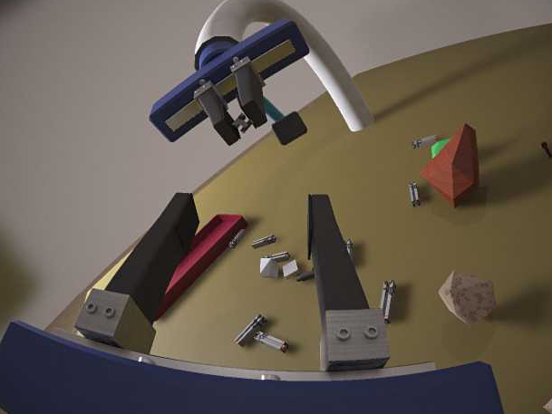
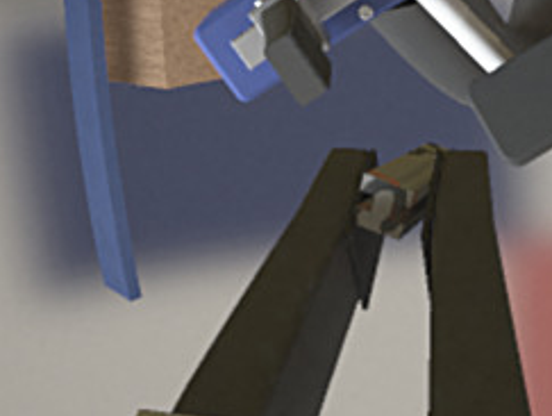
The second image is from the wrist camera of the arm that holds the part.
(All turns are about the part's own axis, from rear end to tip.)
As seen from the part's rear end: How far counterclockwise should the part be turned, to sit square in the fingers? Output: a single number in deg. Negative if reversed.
18
